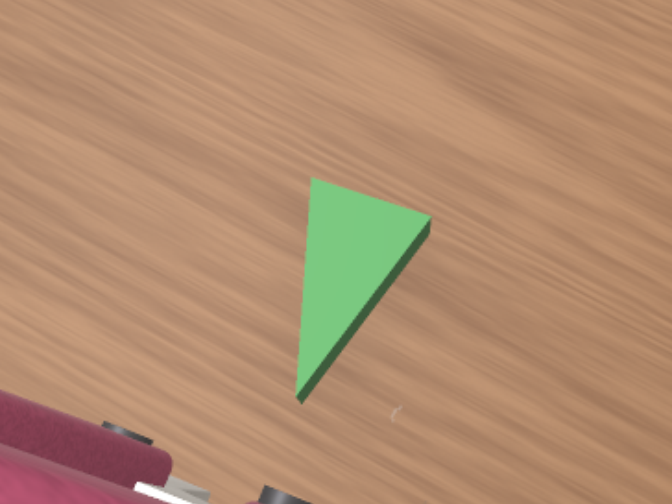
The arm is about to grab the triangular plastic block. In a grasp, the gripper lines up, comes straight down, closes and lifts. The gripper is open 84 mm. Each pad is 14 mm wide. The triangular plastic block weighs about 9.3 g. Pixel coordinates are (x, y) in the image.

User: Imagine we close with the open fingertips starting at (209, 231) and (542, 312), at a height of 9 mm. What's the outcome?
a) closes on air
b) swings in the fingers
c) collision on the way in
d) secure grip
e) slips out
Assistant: d
